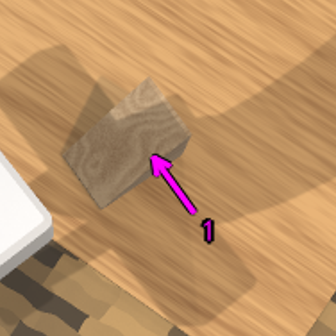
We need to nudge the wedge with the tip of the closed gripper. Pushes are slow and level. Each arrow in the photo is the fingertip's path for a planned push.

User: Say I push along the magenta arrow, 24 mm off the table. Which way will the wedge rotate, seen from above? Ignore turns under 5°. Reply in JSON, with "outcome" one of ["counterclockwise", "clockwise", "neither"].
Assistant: {"outcome": "neither"}
